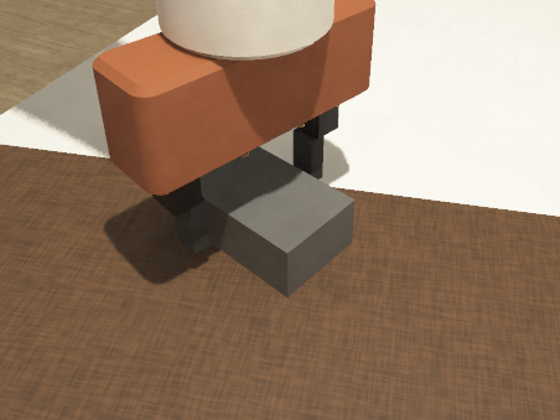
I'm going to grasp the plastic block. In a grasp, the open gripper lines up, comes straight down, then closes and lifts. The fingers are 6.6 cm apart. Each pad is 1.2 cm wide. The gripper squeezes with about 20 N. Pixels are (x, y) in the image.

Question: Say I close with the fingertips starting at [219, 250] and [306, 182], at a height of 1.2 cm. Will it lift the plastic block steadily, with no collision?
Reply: Yes
